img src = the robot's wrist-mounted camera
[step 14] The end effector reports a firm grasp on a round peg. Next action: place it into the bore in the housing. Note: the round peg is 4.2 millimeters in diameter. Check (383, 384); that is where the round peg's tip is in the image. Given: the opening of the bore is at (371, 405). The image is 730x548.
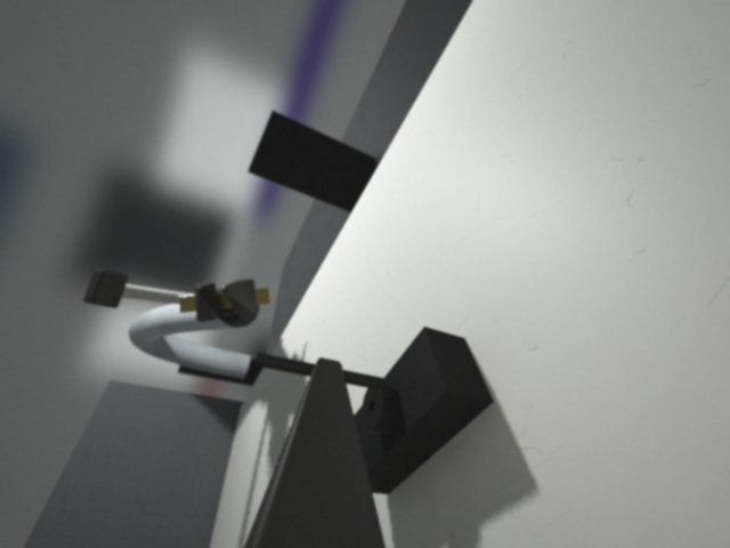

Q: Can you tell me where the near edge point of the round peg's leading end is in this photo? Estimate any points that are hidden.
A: (385, 384)

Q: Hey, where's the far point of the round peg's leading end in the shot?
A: (381, 384)

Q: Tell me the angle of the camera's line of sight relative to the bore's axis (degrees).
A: 64°

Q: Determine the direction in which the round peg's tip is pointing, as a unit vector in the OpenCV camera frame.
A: [0.95, 0.25, 0.19]

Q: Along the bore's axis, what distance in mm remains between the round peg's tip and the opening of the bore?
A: 8.2 mm

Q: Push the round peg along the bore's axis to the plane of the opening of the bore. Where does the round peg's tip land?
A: (404, 388)

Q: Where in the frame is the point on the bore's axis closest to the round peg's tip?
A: (352, 402)

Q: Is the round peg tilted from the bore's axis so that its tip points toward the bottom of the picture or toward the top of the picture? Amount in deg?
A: 0°

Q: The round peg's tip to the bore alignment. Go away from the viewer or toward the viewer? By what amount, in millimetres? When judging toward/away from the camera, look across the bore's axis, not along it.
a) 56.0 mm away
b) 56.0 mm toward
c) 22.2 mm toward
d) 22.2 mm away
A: d

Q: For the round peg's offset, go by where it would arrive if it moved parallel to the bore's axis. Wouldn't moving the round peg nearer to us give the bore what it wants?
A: No

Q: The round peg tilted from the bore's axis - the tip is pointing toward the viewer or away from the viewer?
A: toward

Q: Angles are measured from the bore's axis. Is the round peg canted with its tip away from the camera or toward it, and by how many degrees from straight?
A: Tip toward the camera, 10°

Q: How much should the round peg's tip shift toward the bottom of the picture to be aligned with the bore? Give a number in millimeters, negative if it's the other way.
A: 7.9

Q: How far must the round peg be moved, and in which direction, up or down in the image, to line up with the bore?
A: 7.9 mm down
